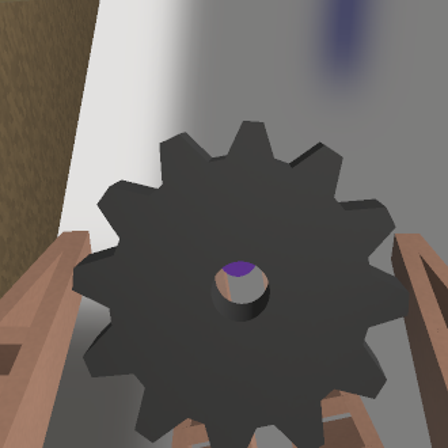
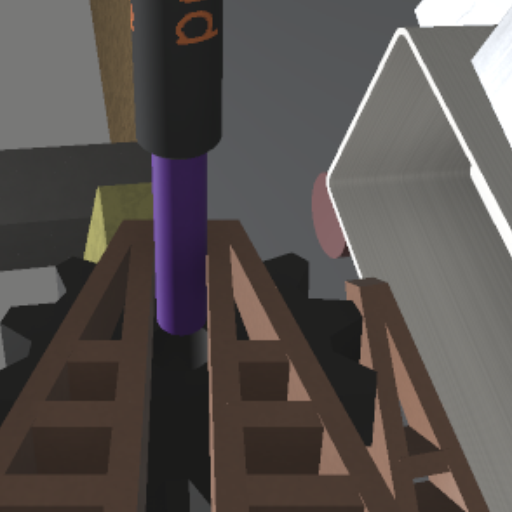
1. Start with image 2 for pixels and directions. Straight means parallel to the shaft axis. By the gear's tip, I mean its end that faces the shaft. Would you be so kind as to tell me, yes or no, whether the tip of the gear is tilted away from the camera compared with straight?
Yes

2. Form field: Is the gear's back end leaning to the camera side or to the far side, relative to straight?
The back end leans 3° to the camera side.

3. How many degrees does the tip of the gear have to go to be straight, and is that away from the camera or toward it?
3°, toward the camera

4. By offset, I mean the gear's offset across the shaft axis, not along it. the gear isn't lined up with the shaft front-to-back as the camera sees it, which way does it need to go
back, away from the camera
